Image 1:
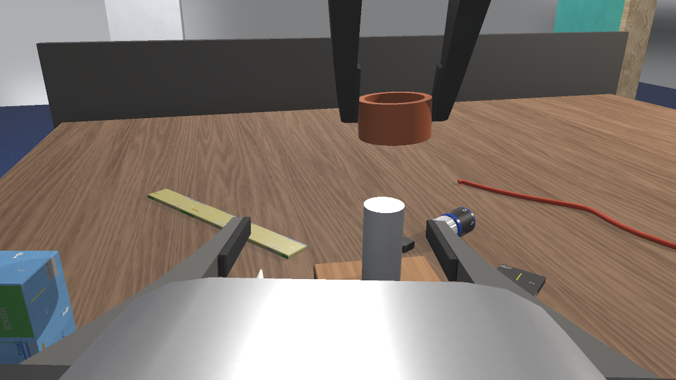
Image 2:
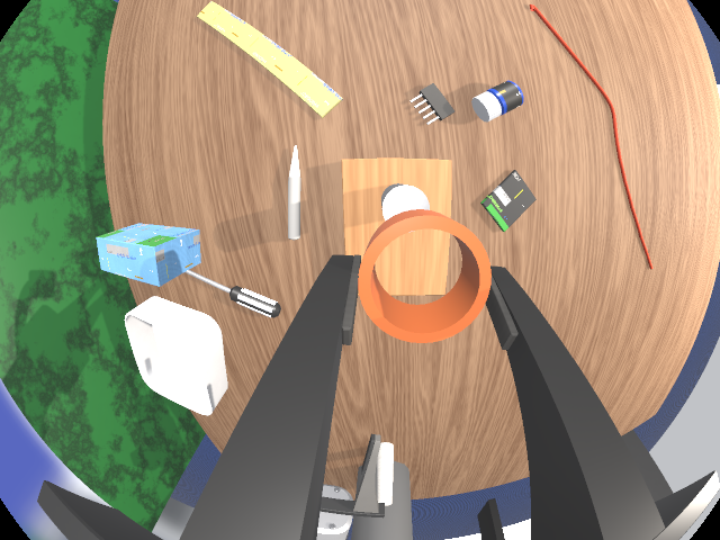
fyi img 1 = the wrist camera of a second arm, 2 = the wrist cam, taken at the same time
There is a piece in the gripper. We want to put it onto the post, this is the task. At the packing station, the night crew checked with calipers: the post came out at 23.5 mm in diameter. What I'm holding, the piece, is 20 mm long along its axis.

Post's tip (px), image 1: [384, 204]
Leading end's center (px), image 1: [394, 136]
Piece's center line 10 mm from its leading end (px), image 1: [394, 117]
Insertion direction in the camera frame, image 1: [0.00, 0.93, 0.37]
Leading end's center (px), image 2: [419, 264]
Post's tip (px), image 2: [406, 209]
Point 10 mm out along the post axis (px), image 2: [408, 211]
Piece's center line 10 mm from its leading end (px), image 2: [422, 273]
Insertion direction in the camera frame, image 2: [0.07, -0.33, 0.94]
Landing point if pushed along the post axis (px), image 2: [406, 236]
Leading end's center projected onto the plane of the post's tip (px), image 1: [390, 214]
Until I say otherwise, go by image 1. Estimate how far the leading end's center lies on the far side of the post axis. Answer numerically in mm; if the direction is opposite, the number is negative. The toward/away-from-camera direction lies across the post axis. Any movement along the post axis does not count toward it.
-13
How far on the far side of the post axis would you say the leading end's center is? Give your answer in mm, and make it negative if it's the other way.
-13
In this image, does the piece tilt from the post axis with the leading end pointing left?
No
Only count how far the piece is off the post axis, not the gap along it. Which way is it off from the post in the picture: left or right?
Right
